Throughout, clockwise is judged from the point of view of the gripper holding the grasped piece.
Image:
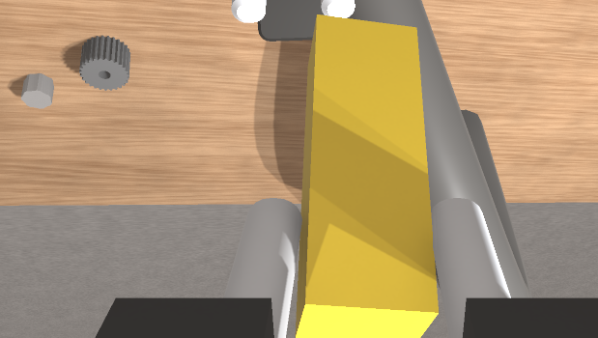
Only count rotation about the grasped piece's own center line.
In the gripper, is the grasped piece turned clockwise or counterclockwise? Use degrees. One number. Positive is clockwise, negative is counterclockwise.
10

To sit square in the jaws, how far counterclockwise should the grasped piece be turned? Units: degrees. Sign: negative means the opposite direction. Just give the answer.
10
